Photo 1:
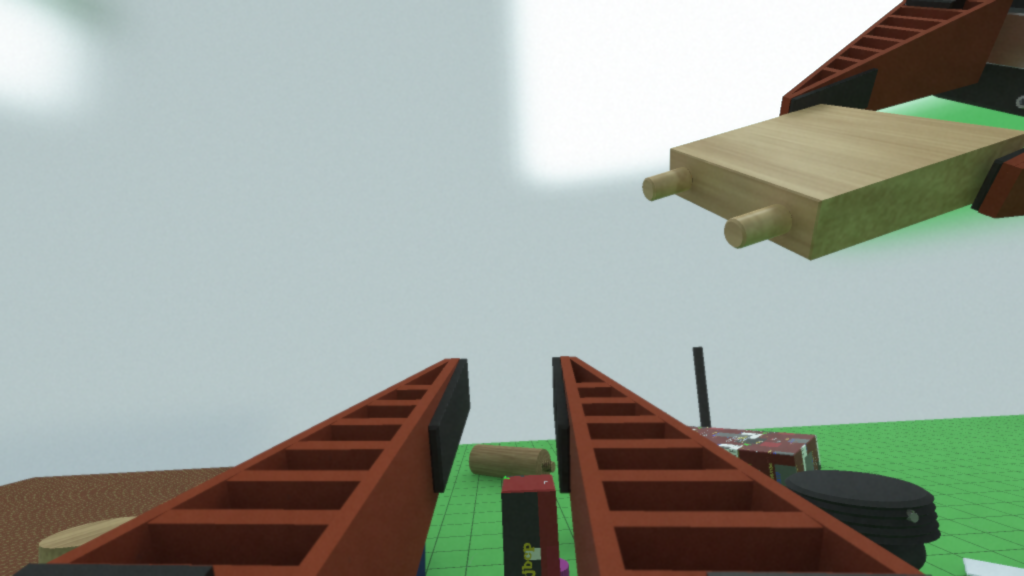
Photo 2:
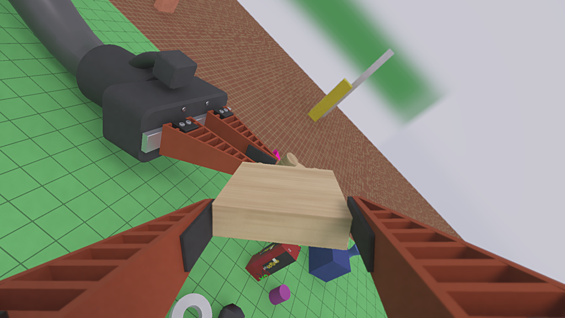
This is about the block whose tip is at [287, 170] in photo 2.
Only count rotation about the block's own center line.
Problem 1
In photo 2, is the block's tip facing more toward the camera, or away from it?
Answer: Away

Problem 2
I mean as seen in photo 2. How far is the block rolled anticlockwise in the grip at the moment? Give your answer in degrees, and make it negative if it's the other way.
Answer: -7
